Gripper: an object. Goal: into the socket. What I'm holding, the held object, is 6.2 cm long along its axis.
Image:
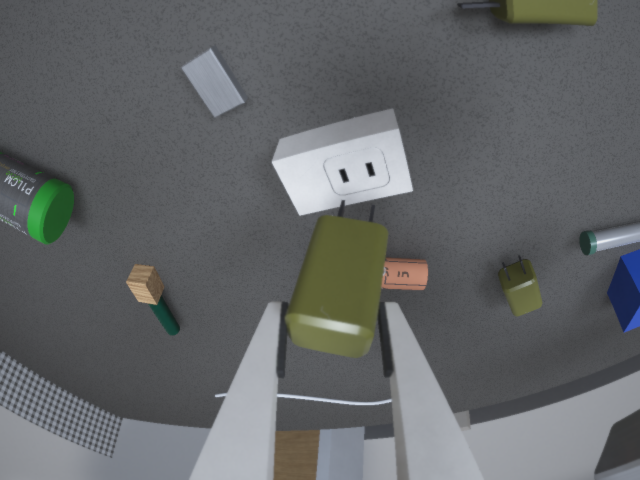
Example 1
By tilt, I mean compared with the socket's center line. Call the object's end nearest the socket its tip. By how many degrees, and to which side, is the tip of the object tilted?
9° to the right
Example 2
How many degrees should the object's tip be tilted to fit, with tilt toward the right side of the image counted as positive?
-9°
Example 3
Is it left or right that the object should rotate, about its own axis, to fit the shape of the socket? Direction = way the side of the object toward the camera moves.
Left
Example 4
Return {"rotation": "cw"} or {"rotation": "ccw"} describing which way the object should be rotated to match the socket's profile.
{"rotation": "ccw"}
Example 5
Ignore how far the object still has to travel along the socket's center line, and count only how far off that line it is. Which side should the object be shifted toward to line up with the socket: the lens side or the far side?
the lens side
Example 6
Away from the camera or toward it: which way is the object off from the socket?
away
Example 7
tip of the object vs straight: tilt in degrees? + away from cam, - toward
-2°
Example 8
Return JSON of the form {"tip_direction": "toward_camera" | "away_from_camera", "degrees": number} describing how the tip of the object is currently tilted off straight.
{"tip_direction": "toward_camera", "degrees": 2}
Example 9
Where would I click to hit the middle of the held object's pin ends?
(357, 207)
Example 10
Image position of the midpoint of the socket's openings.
(357, 172)
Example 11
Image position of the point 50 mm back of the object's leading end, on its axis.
(334, 309)
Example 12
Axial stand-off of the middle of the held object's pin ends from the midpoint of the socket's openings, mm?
19.8 mm
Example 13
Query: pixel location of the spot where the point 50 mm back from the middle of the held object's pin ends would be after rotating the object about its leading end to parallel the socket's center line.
(358, 308)
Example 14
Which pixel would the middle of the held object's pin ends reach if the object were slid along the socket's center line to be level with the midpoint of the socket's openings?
(357, 180)
